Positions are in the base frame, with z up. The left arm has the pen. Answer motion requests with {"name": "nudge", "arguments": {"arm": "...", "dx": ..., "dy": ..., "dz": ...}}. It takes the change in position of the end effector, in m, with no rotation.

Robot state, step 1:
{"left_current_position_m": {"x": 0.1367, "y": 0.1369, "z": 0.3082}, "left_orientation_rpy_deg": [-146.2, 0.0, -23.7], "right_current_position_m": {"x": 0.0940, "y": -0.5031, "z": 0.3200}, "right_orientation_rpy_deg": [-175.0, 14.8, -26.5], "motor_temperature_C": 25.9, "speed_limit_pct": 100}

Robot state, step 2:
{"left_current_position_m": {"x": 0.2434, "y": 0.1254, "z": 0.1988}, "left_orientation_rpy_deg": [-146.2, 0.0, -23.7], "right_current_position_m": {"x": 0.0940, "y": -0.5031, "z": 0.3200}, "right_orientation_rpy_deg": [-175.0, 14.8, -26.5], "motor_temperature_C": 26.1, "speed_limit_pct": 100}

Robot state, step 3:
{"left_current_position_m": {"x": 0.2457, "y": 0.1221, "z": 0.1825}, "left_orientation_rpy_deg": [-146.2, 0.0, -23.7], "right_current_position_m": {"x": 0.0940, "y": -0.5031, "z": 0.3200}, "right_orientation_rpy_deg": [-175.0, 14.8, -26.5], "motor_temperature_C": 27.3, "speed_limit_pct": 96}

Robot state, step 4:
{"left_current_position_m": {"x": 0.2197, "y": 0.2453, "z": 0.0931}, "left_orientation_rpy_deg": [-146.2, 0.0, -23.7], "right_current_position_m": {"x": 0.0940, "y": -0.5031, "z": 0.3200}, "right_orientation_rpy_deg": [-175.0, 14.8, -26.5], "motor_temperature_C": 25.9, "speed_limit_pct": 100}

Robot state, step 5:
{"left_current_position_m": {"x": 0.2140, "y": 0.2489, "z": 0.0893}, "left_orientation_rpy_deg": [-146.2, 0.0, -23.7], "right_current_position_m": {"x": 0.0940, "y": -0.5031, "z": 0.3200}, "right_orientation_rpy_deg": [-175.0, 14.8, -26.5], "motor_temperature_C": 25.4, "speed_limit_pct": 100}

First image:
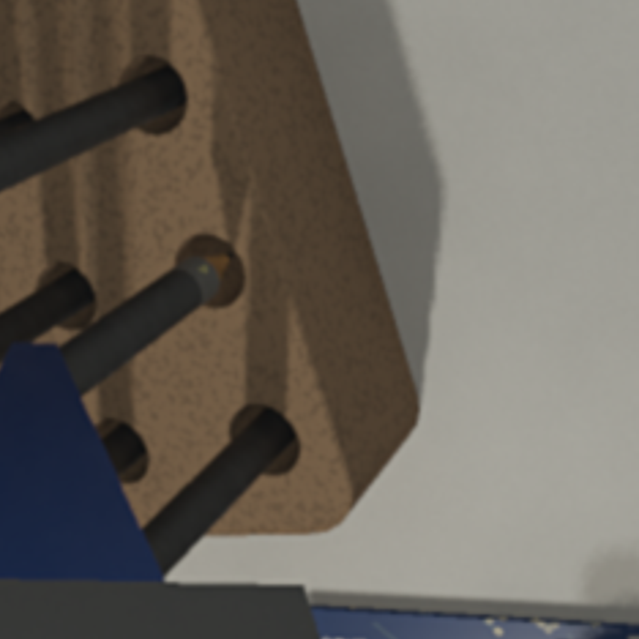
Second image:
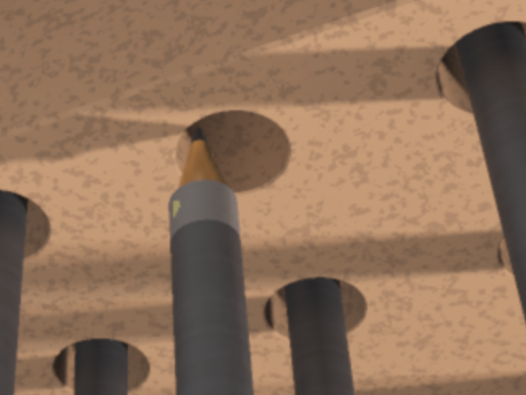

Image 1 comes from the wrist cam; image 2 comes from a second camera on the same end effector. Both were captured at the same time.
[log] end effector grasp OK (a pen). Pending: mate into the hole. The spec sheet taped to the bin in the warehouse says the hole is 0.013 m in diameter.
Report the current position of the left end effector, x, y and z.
{"x": 0.2140, "y": 0.2489, "z": 0.0893}
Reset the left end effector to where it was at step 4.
{"name": "nudge", "arguments": {"arm": "left", "dx": 0.0057, "dy": -0.0036, "dz": 0.0038}}
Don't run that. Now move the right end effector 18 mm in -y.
{"name": "nudge", "arguments": {"arm": "right", "dx": 0.0000, "dy": -0.0180, "dz": 0.0000}}
